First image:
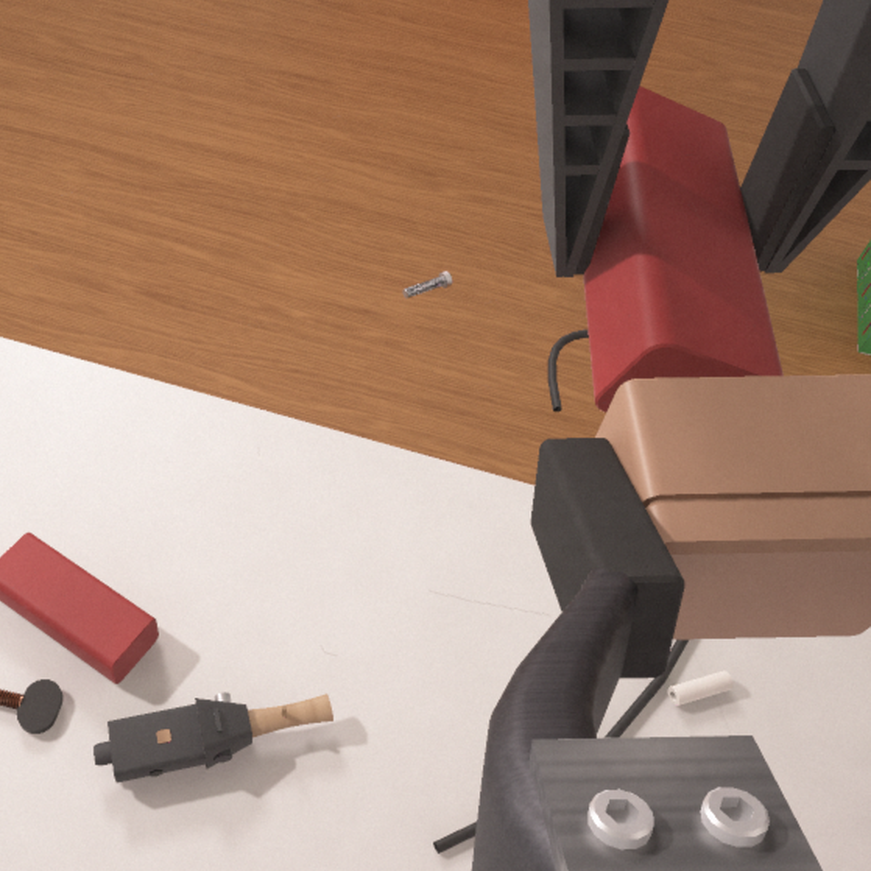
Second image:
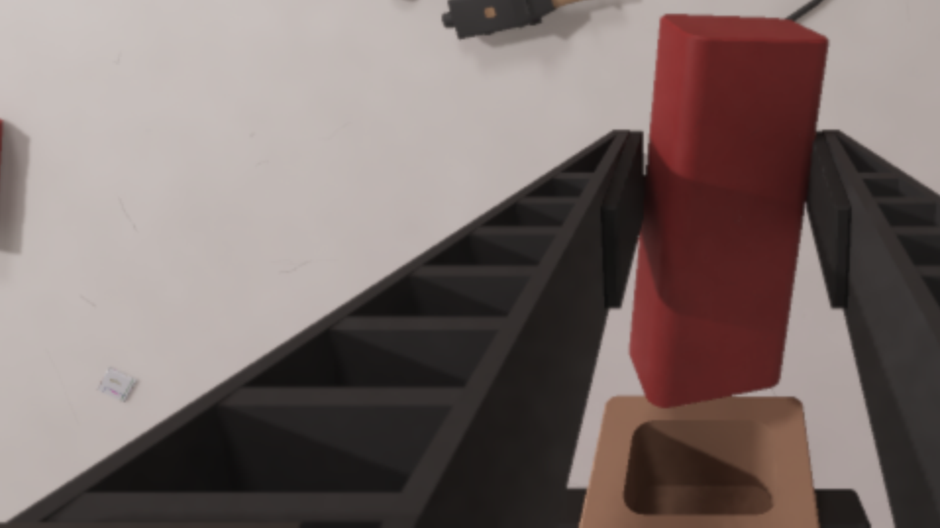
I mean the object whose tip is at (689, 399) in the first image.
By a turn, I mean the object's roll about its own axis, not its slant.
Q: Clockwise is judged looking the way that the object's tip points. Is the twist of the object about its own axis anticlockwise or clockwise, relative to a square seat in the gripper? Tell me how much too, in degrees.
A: 22° anticlockwise
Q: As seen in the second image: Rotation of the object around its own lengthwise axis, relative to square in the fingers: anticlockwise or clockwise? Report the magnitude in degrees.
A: 22° anticlockwise
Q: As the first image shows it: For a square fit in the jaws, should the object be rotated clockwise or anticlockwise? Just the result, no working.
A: Anticlockwise
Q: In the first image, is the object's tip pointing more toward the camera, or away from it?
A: Toward
